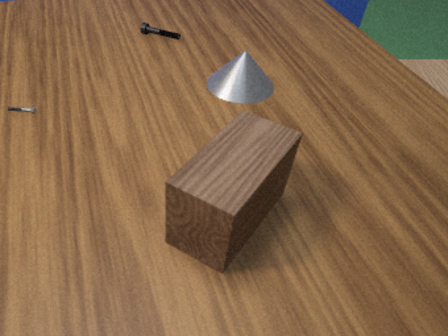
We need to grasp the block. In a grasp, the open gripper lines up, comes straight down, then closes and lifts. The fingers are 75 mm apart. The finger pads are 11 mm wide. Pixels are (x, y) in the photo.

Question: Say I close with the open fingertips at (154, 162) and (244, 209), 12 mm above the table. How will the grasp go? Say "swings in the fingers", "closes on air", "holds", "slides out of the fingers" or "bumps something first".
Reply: bumps something first
